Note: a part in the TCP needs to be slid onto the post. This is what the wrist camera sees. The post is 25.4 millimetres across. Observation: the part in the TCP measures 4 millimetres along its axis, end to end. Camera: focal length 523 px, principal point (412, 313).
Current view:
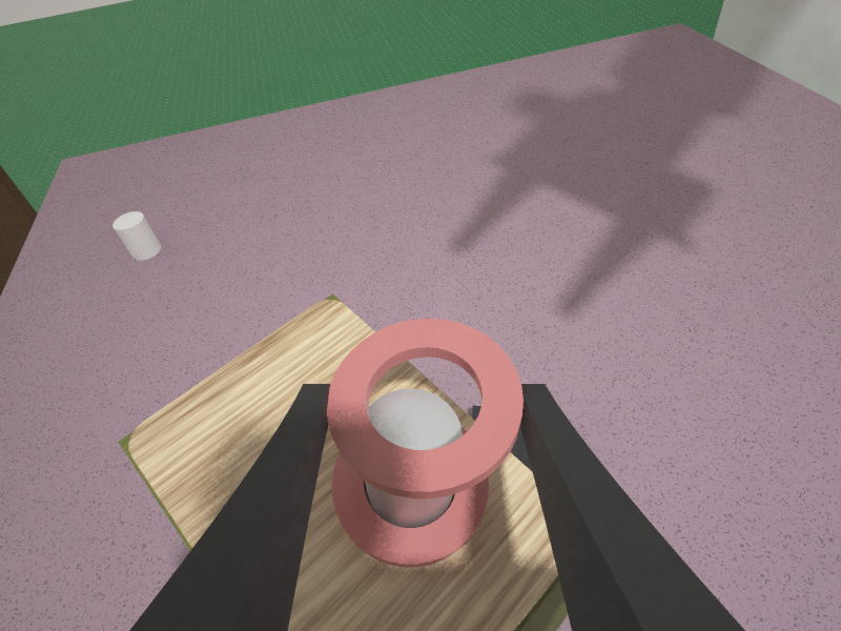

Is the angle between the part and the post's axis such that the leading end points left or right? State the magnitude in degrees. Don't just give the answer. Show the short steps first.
Leading end at (424, 404)
10 mm back along its center line: (421, 381)
If it were straight, that would be at (425, 383)
The difference has a component of 4.3 px left
At about 4.53 px/mm, that's 4.3 / 4.53 = 0.9 mm
Its tail end leans asin(0.9 / 10) = 5° that way, so its leading end points right
So: Right, 5°

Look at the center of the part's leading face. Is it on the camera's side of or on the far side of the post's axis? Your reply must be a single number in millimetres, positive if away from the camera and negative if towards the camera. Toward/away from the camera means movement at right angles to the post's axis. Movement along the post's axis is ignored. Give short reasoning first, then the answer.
Leading end at (424, 404), post at (409, 435)
Gap along the axis ≈ 6.6 mm
Pushed straight on, it lands at (424, 416)
Its miss has a component of 19.0 px away from the camera
Scale that way ≈ 3.83 px/mm
Offset = 19.0 / 3.83 = 5.0 mm
So: 5.0

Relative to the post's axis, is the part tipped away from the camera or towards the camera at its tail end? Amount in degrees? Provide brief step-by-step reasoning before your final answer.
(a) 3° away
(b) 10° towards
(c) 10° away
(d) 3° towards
Leading end at (424, 404)
10 mm back along its center line: (421, 381)
If it were straight, that would be at (425, 383)
The difference has a component of 1.8 px away from the camera
At about 3.99 px/mm, that's 1.8 / 3.99 = 0.5 mm
Its tail end leans asin(0.5 / 10) = 3° that way, so its leading end points towards the camera
So: a
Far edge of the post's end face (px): (411, 388)
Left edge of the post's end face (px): (357, 434)
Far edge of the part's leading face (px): (425, 328)
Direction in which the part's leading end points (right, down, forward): [0.09, 0.63, 0.77]
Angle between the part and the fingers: 63°
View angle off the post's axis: 24°
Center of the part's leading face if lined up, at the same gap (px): (409, 423)
